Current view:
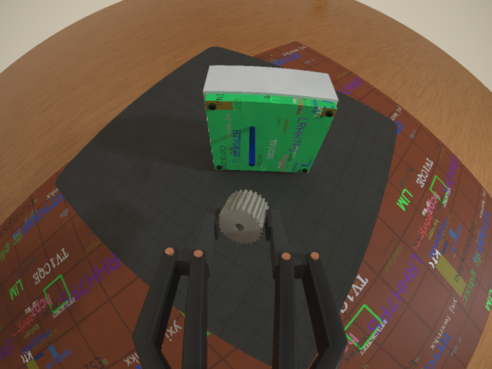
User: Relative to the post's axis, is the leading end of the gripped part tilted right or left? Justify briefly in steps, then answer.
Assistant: Leading end at (247, 207)
20 mm back along its center line: (239, 226)
If it were straight, that would be at (247, 236)
The difference has a component of 7.7 px left
At about 1.61 px/mm, that's 7.7 / 1.61 = 4.8 mm
Its tail end leans asin(4.8 / 20) = 14° that way, so its leading end points right
So: right
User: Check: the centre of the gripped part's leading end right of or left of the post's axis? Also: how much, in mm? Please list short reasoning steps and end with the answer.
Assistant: Leading end at (247, 207), post at (251, 165)
Gap along the axis ≈ 34.3 mm
Pushed straight on, it lands at (248, 164)
Its miss has a component of 3.2 px left
Scale that way ≈ 1.34 px/mm
Offset = 3.2 / 1.34 = 2.4 mm
So: left, 2.4 mm
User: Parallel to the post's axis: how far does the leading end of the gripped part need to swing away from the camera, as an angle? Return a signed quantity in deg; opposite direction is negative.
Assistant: -29
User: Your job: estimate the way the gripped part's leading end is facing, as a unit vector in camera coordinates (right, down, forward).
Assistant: [0.26, -0.50, 0.83]
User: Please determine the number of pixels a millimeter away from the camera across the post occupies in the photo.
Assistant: 0.7
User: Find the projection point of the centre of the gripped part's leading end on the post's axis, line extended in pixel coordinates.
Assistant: (251, 207)
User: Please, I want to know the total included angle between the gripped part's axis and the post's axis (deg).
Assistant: 32°
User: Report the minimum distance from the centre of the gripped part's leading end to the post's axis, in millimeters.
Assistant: 2.4 mm
